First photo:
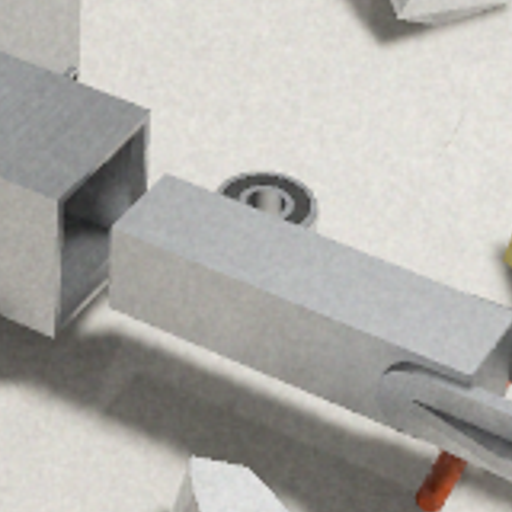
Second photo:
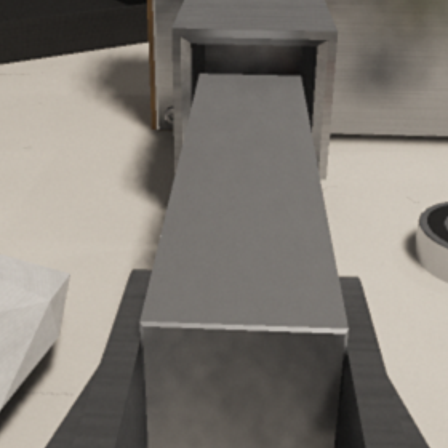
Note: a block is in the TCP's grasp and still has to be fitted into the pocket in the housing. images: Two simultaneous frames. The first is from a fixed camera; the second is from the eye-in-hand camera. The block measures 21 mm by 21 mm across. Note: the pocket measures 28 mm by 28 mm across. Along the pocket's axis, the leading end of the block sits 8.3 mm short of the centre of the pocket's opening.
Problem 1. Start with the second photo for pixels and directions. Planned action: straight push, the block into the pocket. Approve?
Yes. It's lined up and straight, so guide it straight in.
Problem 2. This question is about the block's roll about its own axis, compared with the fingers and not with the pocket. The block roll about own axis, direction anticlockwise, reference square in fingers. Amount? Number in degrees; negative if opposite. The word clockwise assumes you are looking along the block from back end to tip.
0
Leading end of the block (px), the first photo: (136,239)
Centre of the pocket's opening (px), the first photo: (103,223)
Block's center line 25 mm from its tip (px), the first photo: (243,283)
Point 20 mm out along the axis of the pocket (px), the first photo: (187,258)
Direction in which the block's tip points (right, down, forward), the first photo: [-0.86, -0.32, 0.40]
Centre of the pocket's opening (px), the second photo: (252,107)
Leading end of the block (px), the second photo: (248,121)
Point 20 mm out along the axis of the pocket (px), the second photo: (251,143)
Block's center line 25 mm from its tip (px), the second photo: (247,174)
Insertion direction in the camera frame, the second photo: [0.04, -0.39, 0.92]
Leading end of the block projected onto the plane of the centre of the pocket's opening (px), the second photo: (249,106)
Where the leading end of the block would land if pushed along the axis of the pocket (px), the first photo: (101,225)
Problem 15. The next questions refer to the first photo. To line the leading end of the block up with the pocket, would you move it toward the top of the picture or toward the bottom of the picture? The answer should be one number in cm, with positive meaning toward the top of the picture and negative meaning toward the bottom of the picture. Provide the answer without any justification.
0.04
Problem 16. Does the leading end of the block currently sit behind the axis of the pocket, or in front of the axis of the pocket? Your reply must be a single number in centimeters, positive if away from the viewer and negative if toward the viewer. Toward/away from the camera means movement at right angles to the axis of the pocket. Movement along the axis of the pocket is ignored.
-0.05
